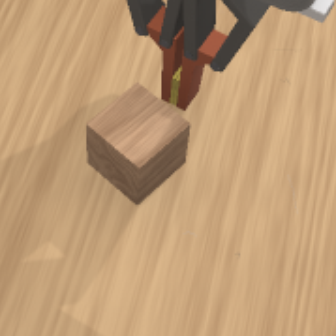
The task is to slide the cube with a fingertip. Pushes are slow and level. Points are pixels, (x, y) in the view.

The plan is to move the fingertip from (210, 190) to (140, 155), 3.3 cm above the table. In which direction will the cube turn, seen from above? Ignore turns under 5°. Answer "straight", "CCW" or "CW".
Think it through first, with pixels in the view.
In the view, it goes mostly left.
The center of mass is at (137, 143). Projected to the push's height, it's at (138, 128).
The push's line passes below the center of mass.
Pushing left, below the center of mass, turns it clockwise.
Answer: CW
